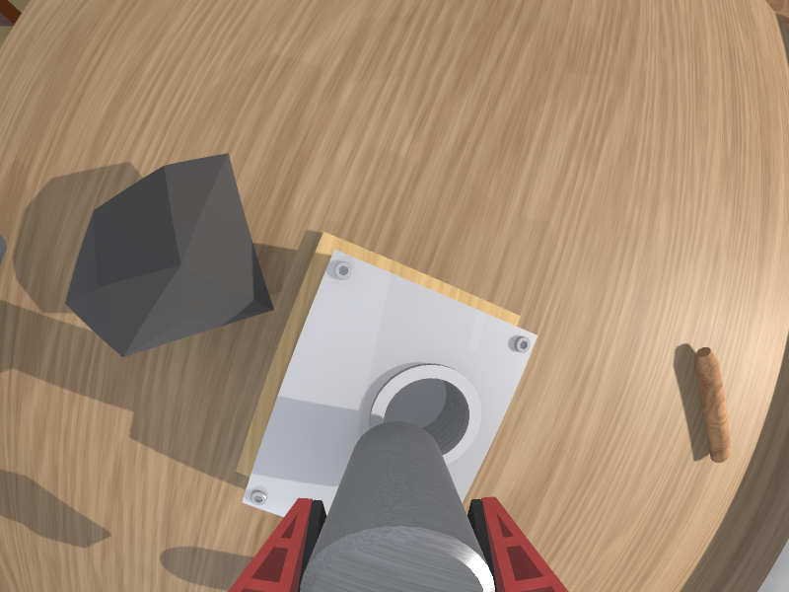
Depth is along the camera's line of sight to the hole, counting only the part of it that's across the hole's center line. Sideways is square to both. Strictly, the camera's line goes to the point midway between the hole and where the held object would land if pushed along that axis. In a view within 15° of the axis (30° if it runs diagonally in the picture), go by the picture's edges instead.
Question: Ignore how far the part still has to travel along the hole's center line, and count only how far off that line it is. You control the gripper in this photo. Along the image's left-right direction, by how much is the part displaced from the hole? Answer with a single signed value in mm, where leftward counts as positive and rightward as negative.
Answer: +17 mm
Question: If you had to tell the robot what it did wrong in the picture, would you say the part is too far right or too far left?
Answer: I'd say it's too far left.
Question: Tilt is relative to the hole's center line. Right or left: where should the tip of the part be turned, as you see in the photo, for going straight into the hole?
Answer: left
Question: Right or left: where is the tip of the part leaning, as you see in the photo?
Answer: right
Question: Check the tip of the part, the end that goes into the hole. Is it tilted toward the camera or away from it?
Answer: Away from it
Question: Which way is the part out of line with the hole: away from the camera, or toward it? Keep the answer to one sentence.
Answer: It is out of line away from the camera.
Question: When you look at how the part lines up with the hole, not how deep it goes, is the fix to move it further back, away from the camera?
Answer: No
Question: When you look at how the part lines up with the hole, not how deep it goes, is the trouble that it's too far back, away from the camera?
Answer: Yes
